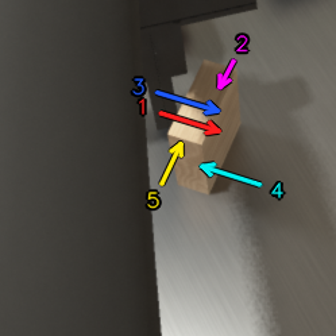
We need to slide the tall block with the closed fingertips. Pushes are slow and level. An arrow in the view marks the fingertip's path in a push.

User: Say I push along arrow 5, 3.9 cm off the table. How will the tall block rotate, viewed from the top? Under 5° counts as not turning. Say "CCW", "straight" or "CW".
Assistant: CW

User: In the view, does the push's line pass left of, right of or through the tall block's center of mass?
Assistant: Left of it

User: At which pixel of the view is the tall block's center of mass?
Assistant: (206, 128)
